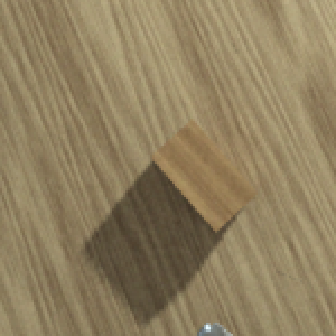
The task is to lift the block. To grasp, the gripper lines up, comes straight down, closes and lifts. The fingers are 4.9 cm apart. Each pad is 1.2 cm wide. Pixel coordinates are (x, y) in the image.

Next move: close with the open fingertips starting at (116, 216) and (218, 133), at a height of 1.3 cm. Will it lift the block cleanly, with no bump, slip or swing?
Yes.
